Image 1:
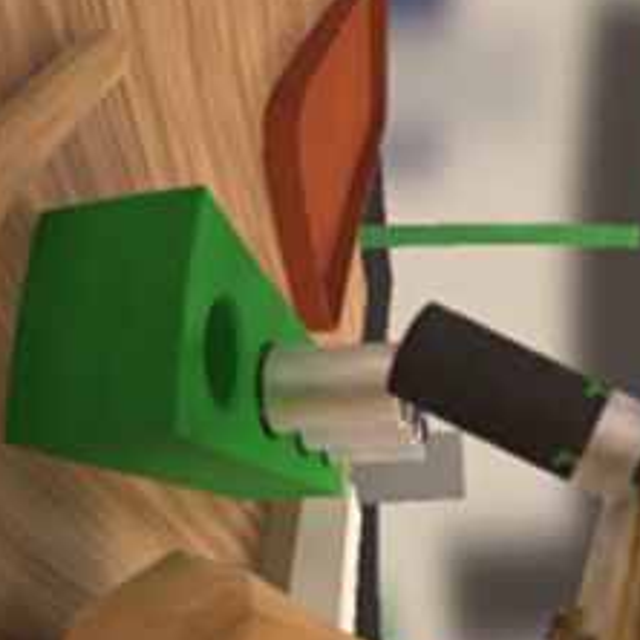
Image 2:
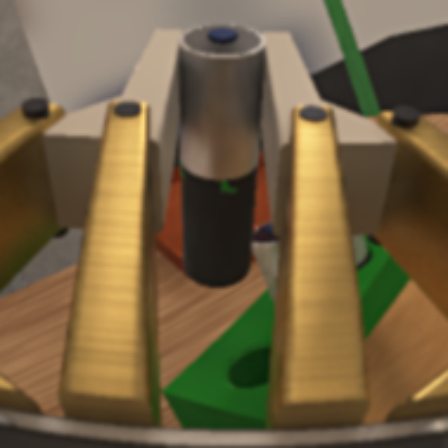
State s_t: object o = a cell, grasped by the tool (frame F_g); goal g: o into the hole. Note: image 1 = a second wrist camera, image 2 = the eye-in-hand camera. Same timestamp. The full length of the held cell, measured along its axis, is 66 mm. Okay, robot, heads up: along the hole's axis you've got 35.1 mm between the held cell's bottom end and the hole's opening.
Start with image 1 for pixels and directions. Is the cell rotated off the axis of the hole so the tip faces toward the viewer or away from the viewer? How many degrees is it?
11.3° away

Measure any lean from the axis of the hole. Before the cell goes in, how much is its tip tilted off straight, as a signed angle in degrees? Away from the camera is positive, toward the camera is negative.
+11.3°

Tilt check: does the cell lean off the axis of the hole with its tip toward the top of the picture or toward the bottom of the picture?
Up

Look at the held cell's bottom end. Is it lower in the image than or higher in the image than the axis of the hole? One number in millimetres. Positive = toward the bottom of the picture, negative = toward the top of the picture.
0.5
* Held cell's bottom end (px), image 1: [410, 347]
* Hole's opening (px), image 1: [226, 354]
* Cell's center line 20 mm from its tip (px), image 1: [509, 396]
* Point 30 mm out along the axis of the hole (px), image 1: [382, 345]
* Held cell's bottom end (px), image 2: [217, 265]
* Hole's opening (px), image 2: [257, 363]
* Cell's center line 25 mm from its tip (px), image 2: [218, 192]
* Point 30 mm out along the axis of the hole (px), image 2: [220, 282]
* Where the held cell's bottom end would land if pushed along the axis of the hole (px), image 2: [259, 361]
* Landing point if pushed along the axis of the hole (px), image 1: [227, 357]
